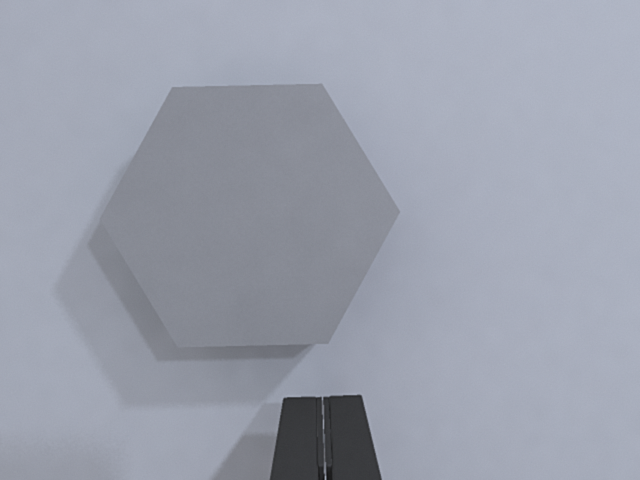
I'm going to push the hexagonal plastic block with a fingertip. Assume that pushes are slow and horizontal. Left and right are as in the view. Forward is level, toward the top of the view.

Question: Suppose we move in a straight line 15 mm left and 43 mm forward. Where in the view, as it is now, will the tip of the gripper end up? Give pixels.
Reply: (261, 236)

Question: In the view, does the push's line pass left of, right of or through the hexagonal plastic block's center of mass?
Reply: Through it

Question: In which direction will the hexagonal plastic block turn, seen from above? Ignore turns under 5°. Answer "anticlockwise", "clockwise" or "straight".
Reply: straight
